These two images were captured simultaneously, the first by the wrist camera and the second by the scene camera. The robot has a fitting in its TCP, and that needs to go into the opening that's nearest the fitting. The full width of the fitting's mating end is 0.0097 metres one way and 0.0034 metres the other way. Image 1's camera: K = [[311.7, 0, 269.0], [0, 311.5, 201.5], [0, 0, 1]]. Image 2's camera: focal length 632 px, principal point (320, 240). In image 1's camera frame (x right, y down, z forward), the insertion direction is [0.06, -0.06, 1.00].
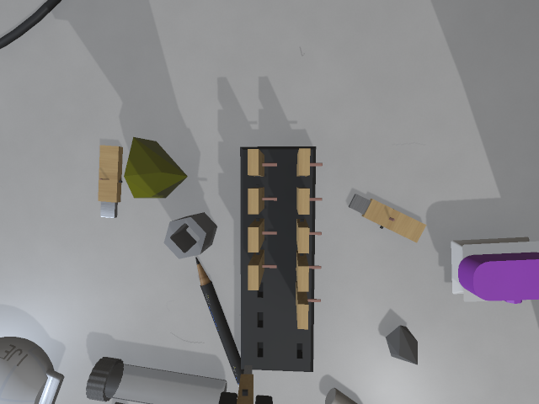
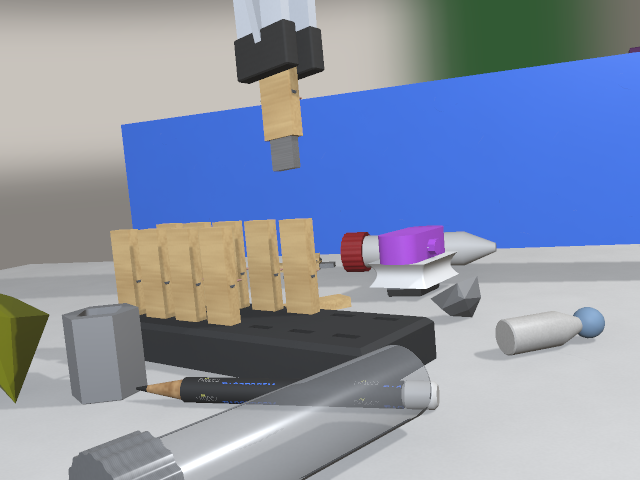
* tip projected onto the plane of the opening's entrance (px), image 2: (301, 331)
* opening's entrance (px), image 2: (301, 331)
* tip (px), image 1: (248, 375)
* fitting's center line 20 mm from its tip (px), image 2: (281, 111)
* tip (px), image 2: (286, 169)
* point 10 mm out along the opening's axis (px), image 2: (298, 303)
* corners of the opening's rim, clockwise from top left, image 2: (287, 331), (293, 328), (315, 331), (309, 333)
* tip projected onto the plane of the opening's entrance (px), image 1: (260, 319)
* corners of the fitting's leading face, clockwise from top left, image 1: (244, 365), (252, 365), (252, 385), (244, 385)
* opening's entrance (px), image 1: (260, 319)
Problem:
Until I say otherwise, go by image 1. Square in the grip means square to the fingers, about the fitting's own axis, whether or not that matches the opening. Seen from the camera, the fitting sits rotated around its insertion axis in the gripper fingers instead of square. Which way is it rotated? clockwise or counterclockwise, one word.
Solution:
counterclockwise
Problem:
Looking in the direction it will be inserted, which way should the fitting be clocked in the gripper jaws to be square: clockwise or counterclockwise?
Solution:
Clockwise
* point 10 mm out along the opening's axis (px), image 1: (258, 327)
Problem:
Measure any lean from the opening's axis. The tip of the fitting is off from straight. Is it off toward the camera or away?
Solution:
away
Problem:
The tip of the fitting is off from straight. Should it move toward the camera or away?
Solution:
toward
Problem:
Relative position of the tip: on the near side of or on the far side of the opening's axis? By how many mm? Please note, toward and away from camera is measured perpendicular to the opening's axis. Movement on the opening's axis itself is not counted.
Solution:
0.1 mm to the near side
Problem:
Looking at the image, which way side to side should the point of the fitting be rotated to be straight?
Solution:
Right
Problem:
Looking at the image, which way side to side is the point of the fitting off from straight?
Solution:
Left
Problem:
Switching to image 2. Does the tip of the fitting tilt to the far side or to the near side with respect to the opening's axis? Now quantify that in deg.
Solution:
6 degrees to the near side
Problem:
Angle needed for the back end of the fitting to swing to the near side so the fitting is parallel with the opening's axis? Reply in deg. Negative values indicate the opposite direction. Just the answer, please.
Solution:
6
